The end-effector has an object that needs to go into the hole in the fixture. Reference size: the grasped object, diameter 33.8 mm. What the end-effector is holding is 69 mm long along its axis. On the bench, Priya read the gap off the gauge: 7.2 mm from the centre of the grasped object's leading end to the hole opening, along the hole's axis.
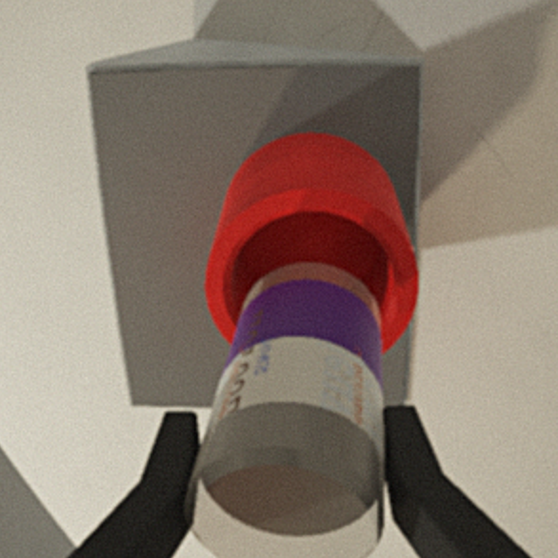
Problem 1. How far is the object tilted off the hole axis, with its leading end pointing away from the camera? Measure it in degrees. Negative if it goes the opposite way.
0
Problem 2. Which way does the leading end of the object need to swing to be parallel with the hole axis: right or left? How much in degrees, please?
4° left
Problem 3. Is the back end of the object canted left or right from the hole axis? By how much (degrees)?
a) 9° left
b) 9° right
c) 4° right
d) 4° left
d
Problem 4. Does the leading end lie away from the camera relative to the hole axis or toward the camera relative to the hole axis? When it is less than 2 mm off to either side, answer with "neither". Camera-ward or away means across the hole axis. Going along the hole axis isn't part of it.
away
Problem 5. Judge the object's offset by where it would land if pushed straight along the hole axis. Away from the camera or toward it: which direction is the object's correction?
Toward the camera.
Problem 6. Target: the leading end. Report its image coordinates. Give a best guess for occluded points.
(311, 321)
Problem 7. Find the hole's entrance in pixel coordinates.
(312, 290)
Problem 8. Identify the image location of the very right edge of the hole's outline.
(394, 288)
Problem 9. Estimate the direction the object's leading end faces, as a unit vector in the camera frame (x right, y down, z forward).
[0.10, -0.36, 0.93]
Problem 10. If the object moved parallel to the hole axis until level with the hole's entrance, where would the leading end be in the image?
(311, 306)
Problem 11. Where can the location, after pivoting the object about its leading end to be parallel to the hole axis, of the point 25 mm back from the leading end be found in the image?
(312, 380)
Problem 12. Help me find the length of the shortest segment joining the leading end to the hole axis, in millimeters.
4.7
